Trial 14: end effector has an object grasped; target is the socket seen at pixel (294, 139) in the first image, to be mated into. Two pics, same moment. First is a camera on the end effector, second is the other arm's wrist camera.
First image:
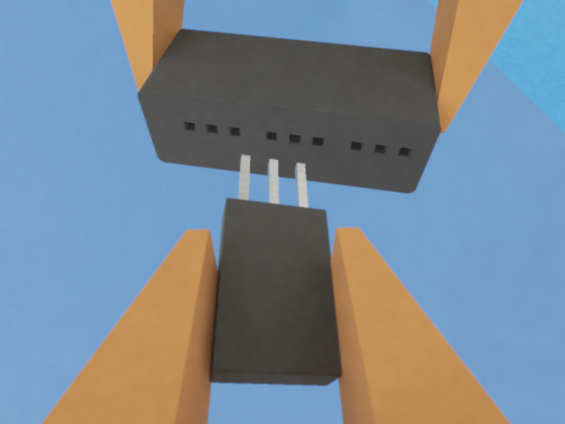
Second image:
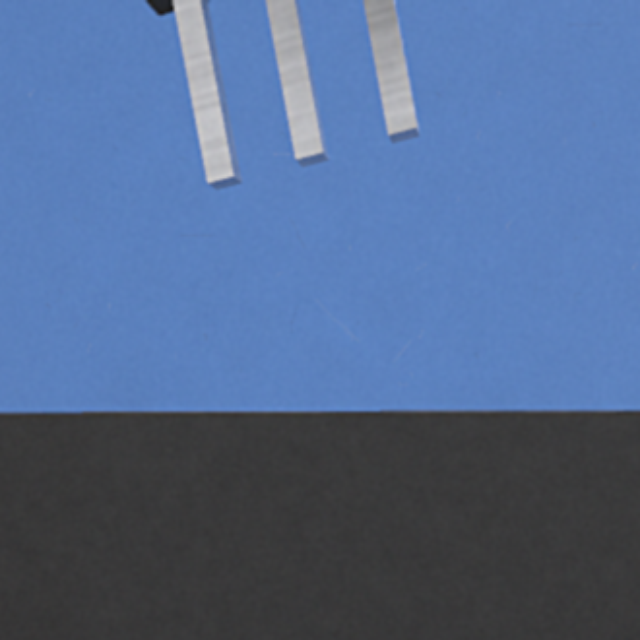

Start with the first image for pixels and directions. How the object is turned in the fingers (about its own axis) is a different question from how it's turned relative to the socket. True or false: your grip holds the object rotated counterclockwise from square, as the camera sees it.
False

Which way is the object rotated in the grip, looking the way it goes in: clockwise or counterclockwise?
clockwise

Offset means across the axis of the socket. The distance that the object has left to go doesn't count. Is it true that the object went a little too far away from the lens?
No

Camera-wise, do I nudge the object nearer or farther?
farther

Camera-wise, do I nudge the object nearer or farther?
farther

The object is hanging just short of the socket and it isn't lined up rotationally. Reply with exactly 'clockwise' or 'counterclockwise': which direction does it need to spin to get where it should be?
counterclockwise

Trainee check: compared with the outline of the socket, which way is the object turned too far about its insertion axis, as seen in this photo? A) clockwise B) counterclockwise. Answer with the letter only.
A

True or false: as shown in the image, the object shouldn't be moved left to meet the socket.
True

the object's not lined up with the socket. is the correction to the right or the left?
to the right

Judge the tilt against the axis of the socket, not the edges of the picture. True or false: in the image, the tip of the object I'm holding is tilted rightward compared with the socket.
False

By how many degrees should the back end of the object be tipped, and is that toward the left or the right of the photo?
11°, toward the left.

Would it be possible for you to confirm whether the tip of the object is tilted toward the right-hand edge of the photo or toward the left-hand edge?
It is tilted toward the left-hand edge.
